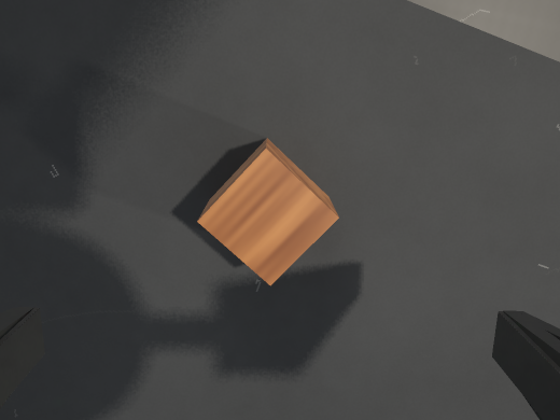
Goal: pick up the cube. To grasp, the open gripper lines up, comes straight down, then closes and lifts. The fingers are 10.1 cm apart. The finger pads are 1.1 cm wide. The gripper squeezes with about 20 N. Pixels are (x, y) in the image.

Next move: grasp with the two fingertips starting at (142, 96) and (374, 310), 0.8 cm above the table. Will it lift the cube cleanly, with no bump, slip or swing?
Yes
